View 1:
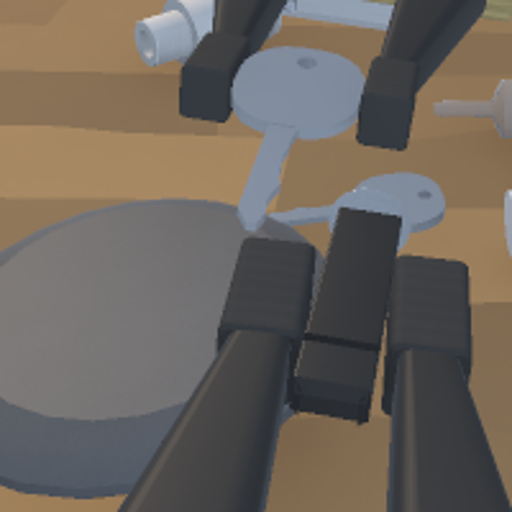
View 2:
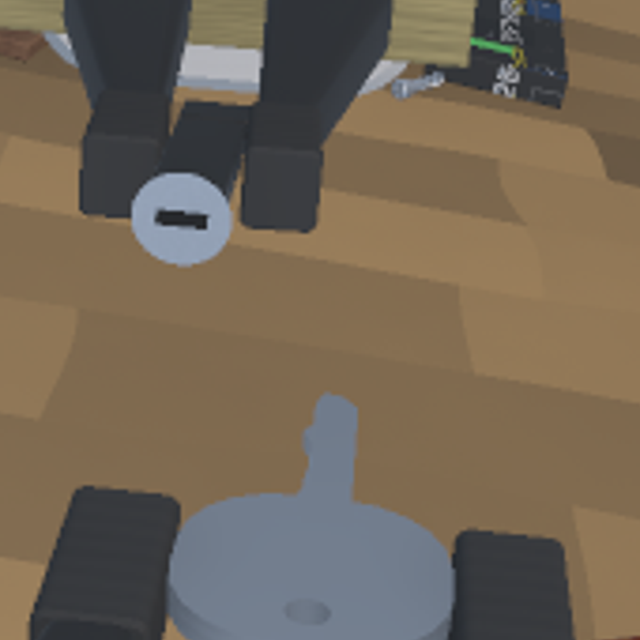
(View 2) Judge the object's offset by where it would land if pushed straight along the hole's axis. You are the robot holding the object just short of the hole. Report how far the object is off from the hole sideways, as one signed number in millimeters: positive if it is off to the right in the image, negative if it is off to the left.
+22 mm
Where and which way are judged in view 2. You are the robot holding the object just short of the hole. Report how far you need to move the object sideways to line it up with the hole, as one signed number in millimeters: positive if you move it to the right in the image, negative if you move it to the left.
-22 mm
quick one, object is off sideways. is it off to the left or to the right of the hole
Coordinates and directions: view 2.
to the right
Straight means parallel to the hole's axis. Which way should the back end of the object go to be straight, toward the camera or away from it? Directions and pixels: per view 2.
Away from the camera, by 7.0°.
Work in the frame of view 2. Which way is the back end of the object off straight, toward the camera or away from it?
Toward the camera, by 7.0°.
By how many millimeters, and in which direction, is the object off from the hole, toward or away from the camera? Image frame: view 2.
12 mm away from the camera
